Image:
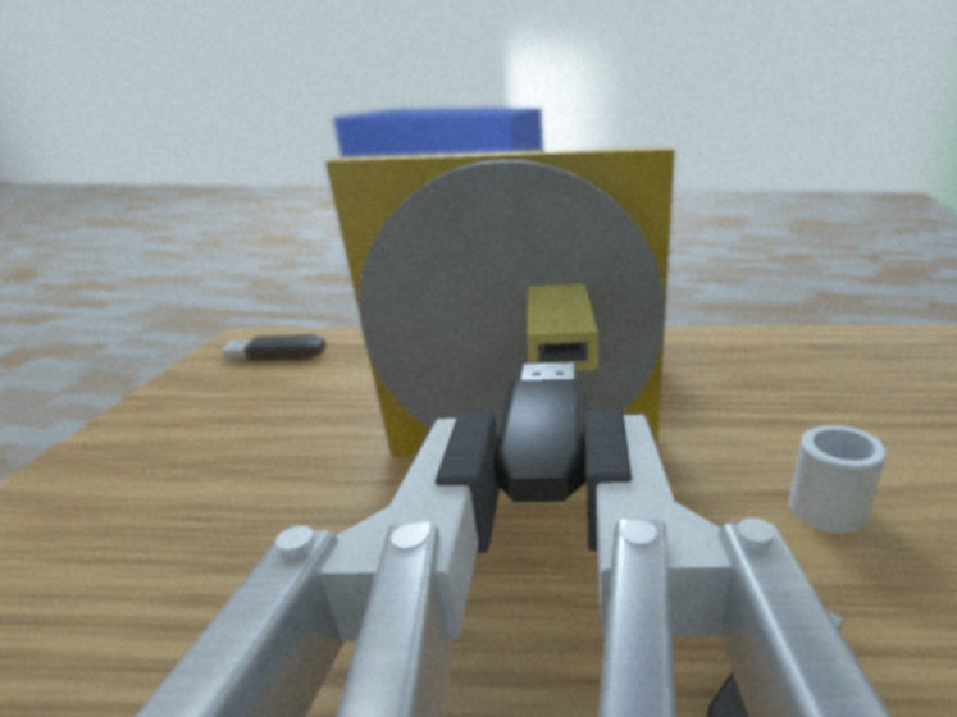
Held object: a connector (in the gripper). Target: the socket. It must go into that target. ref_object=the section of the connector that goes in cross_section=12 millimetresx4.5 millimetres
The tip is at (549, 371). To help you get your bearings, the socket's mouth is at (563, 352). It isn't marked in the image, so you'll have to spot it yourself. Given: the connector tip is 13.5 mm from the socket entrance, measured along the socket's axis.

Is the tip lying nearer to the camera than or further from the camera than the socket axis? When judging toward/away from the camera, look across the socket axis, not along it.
nearer
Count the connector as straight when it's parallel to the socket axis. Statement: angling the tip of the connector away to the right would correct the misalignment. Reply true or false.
false
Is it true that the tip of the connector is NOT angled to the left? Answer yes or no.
yes
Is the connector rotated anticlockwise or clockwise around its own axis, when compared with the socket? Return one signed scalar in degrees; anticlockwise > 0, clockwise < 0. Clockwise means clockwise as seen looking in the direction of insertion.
0
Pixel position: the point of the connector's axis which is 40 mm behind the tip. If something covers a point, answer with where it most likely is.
(540, 467)
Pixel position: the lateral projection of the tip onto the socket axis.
(565, 375)
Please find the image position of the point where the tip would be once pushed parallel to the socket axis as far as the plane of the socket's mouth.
(547, 349)
